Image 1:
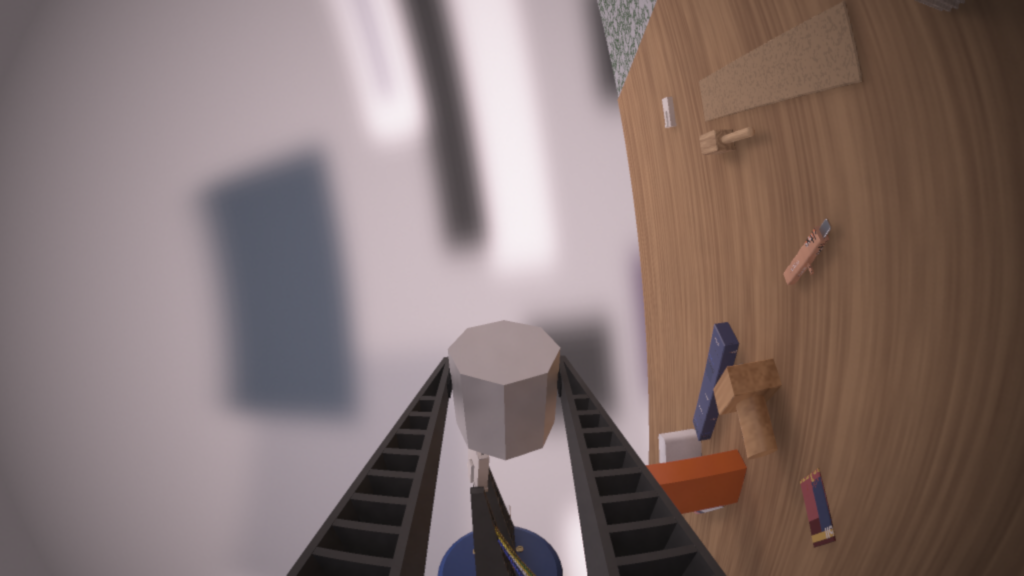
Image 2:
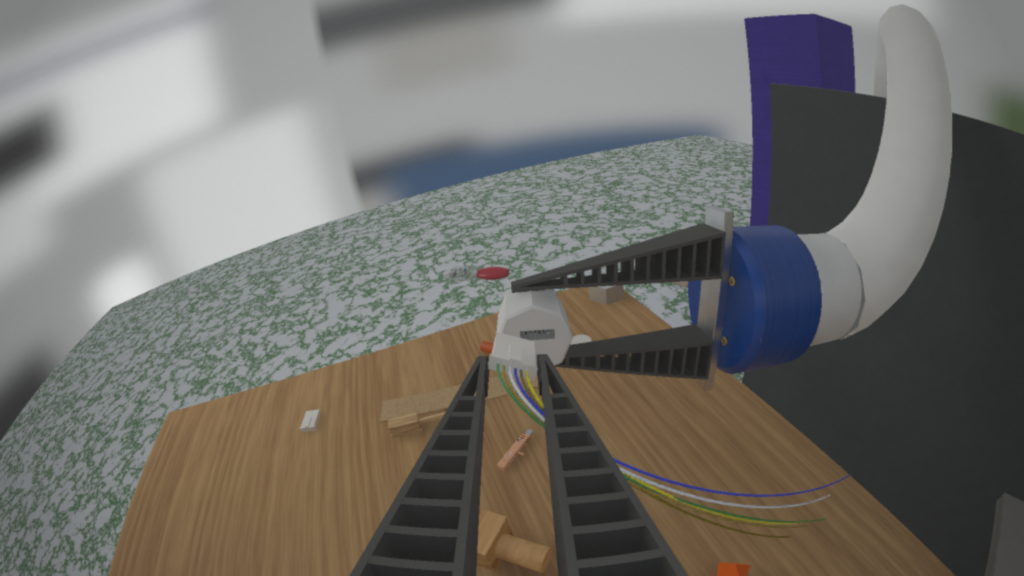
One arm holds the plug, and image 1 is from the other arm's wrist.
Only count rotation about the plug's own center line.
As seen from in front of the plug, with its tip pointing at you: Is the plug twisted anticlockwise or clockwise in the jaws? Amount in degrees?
Anticlockwise, 17°
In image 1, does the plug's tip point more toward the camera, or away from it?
Toward
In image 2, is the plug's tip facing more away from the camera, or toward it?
Away
